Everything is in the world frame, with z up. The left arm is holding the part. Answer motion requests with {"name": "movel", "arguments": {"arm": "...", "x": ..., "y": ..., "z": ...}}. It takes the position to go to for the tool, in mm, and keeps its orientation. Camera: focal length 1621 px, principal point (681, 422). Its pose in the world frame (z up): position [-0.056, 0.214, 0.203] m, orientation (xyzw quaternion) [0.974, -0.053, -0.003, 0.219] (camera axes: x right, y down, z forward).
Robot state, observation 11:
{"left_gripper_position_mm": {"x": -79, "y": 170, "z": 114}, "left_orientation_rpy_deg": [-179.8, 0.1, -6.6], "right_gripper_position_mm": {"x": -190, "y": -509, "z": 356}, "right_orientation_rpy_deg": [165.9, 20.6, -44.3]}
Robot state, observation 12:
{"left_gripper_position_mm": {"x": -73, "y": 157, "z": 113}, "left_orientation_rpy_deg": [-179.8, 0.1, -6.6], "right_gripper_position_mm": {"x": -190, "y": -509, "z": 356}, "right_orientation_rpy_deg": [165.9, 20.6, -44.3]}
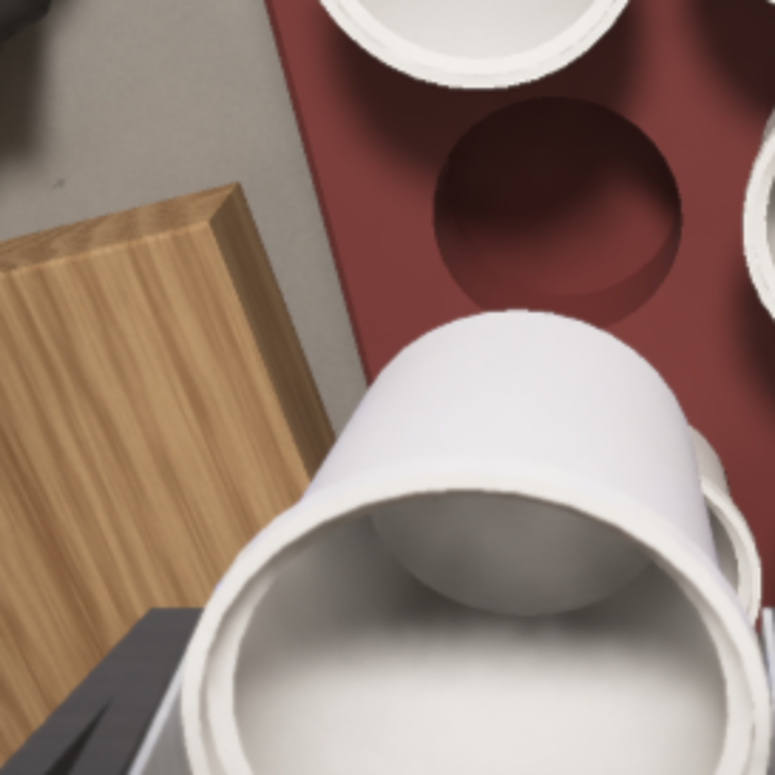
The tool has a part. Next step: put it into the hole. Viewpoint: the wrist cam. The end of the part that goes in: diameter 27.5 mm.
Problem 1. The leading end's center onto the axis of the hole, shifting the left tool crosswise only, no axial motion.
{"name": "movel", "arguments": {"arm": "left", "x": -74, "y": 155, "z": 113}}
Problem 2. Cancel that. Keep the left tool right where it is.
{"name": "movel", "arguments": {"arm": "left", "x": -73, "y": 157, "z": 113}}
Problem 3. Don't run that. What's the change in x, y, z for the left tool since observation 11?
{"x": 6, "y": -13, "z": -1}
